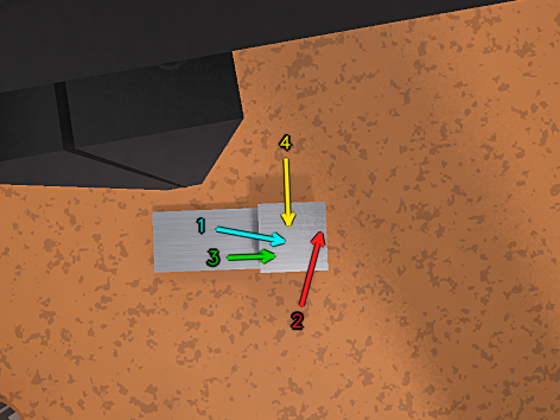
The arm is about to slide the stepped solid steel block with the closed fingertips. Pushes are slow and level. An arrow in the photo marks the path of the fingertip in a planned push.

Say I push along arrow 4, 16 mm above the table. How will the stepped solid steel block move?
It slides, and turns clockwise by about 15° (seen from above).
